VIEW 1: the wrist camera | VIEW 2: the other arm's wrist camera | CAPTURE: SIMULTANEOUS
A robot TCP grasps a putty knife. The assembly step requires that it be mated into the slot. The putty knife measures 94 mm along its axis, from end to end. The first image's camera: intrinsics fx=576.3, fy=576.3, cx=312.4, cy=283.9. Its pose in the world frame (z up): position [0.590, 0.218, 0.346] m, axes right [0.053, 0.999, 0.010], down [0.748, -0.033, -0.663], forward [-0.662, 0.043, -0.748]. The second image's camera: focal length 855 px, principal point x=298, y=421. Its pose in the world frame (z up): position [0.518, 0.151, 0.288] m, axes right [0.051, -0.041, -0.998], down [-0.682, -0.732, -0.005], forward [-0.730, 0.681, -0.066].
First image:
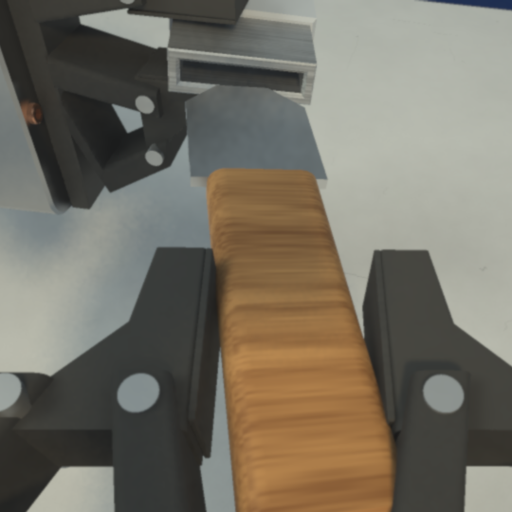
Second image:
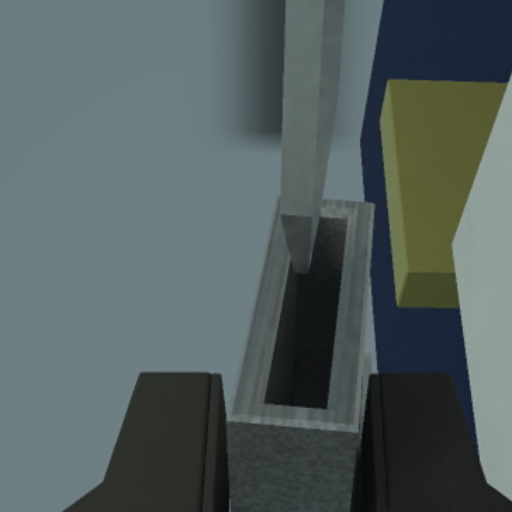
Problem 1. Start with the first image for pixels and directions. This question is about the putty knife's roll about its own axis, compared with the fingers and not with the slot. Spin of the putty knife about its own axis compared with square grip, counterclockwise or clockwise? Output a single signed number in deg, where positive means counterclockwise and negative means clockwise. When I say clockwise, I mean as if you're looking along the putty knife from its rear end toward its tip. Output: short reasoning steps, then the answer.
Across its tip, its midline runs from x=216, y=87 to x=267, y=90
Square in the fingers, that would run from x=216, y=90 to x=267, y=87
So it's rolled about 8° clockwise
=> -8
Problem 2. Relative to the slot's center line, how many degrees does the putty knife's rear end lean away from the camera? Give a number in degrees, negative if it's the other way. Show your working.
Tip at x=242, y=88
50 mm back along its center line: x=274, y=254
If it were straight, that would be at x=240, y=252
The difference has a component of 2.4 px farther from the camera
At about 4.71 px/mm, that's 2.4 / 4.71 = 0.5 mm
Its rear end leans asin(0.5 / 50) = 1° that way, so its tip points closer to the camera
=> +1
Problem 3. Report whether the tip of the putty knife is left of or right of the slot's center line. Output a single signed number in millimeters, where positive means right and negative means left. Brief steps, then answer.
Tip at x=242, y=88, slot at x=242, y=78
Gap along the axis ≈ 5.3 mm
Pushed straight in, it lands at x=242, y=76
Its miss has a component of 0.1 px right
Scale that way ≈ 4.63 px/mm
Offset = 0.1 / 4.63 = 0.0 mm
=> 0.0
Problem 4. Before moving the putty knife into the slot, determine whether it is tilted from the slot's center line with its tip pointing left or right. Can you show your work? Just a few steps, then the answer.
Tip at x=242, y=88
50 mm back along its center line: x=274, y=254
If it were straight, that would be at x=240, y=252
The difference has a component of 33.7 px right
At about 6.54 px/mm, that's 33.7 / 6.54 = 5.2 mm
Its rear end leans asin(5.2 / 50) = 6° that way, so its tip points left
=> Left
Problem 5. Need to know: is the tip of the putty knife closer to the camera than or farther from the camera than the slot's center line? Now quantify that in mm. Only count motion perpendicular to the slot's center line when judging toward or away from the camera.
Closer, 0.5 mm
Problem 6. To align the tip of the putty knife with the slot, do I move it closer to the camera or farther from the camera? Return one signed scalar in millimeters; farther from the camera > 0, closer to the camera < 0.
+0.5
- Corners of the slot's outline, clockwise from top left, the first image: x=179, y=61, x=304, y=74, x=301, y=95, x=179, y=82
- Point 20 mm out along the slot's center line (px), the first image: x=241, y=128
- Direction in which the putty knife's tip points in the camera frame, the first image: [-0.18, -0.73, 0.66]
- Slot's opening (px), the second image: x=311, y=292
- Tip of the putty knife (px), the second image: x=308, y=240
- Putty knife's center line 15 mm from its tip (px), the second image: x=318, y=49
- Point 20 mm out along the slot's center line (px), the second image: x=321, y=61
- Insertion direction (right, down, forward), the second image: [-0.03, 0.70, 0.71]
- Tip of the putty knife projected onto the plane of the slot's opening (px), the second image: x=306, y=292
